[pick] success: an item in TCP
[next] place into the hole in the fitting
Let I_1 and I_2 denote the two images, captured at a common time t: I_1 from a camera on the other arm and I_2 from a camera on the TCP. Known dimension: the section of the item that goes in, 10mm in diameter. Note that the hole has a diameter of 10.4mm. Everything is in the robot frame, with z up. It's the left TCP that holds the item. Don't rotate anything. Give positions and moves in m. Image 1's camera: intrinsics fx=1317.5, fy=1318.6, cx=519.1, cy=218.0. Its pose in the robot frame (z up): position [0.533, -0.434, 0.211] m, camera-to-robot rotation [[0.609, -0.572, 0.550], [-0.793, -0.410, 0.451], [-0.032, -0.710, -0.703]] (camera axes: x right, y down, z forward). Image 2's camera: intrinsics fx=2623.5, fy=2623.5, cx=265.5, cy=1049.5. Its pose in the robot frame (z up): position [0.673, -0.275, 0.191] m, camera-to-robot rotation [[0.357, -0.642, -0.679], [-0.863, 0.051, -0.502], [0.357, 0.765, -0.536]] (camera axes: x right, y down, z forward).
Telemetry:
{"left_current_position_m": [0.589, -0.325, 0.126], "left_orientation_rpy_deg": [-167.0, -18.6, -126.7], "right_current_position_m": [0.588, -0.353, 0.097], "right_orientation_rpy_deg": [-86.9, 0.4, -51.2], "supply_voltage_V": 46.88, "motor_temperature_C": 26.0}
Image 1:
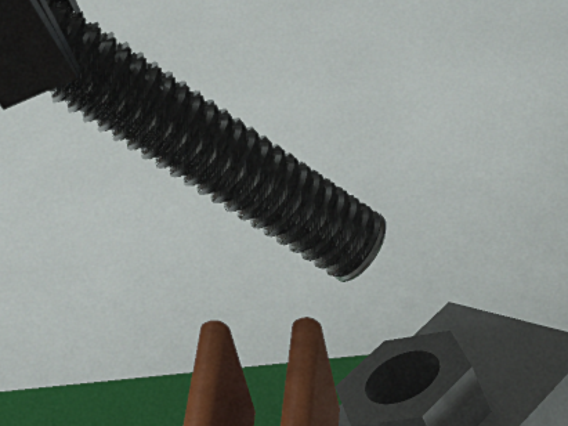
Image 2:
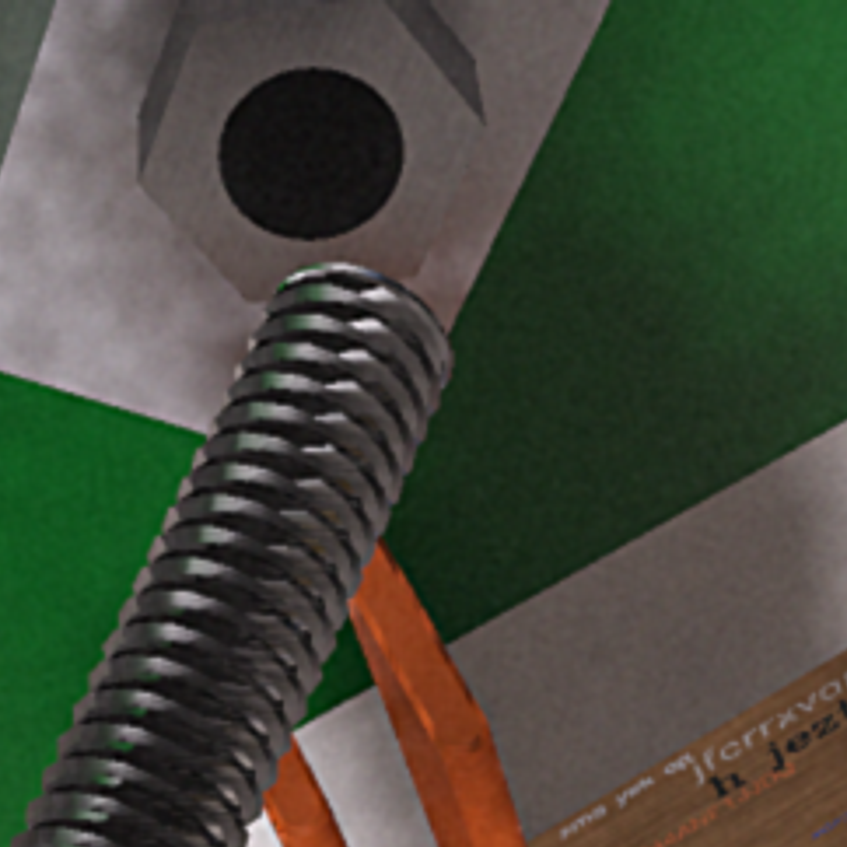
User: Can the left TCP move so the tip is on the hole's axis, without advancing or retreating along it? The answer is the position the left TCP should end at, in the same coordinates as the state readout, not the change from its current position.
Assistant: [0.587, -0.324, 0.126]
